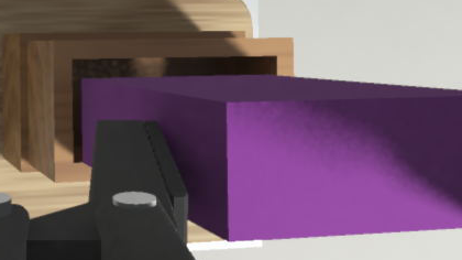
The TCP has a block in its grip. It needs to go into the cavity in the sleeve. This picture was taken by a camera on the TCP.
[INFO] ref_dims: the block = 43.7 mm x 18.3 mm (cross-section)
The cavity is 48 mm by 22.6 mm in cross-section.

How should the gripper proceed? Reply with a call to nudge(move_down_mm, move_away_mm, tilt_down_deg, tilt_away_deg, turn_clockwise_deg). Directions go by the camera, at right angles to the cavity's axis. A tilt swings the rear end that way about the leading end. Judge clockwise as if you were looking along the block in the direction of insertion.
nudge(-2.1, -0.4, 0, 0, 0)
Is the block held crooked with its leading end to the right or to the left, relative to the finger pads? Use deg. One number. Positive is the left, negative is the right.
12
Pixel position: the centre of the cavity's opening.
(177, 108)
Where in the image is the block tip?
(177, 117)
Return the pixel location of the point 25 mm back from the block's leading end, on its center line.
(217, 127)
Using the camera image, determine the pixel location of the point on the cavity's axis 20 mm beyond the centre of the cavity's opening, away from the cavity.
(208, 114)
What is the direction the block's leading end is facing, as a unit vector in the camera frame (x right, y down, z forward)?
[-0.21, 0.02, 0.98]
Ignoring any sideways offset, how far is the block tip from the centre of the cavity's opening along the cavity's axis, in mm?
0 mm
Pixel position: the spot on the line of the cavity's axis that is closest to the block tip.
(177, 108)
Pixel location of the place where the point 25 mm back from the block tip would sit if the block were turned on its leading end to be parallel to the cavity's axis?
(217, 126)
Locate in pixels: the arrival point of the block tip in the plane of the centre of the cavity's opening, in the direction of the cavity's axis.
(177, 117)
